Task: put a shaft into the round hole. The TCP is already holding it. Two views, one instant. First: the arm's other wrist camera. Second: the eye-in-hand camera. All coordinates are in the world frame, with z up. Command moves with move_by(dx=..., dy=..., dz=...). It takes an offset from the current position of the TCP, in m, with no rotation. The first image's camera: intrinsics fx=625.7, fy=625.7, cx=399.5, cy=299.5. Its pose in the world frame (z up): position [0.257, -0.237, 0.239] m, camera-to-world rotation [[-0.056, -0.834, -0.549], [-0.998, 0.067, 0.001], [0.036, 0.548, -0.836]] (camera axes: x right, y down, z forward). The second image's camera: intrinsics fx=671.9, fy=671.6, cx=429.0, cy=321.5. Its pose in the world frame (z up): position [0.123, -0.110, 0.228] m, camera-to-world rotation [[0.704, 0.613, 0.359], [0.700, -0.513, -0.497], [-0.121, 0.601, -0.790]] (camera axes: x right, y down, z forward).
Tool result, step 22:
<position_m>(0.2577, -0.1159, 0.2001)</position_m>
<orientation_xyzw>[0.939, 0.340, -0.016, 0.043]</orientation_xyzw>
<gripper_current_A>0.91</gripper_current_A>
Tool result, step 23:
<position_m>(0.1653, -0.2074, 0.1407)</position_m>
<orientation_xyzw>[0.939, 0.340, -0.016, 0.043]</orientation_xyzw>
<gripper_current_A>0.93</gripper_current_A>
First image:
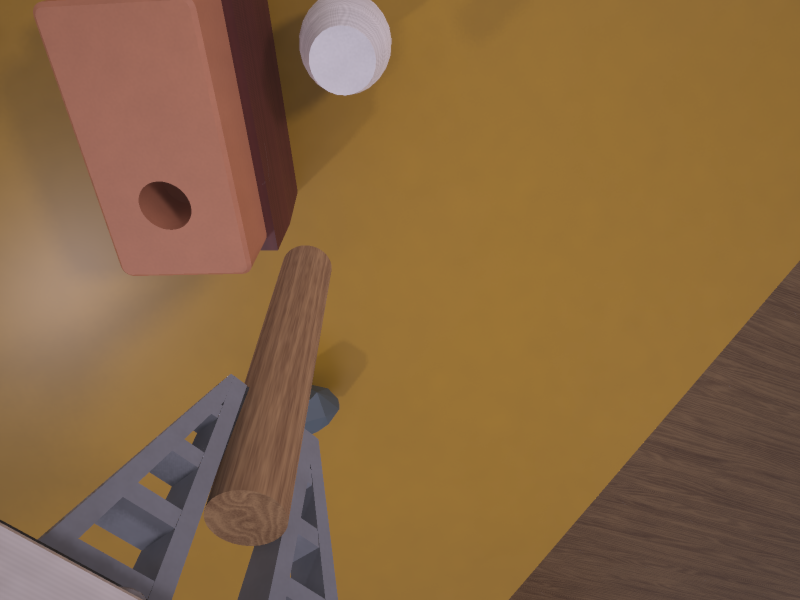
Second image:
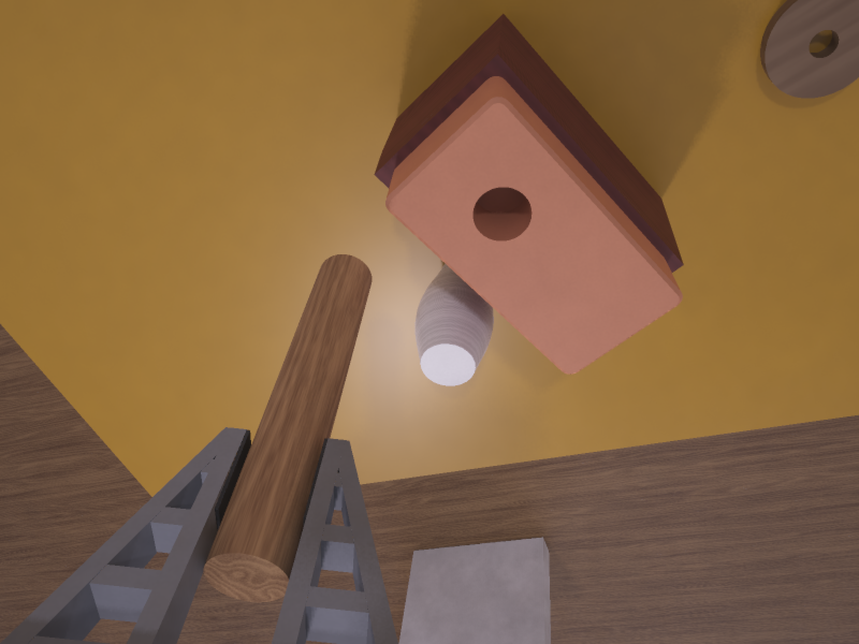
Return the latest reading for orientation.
[0.939, 0.340, -0.016, 0.043]
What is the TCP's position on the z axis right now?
0.1407
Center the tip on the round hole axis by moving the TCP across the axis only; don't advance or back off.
move_by(dx=0.0178, dy=0.0409, dz=-0.0038)
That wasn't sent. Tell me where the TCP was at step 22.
(0.2577, -0.1159, 0.2001)
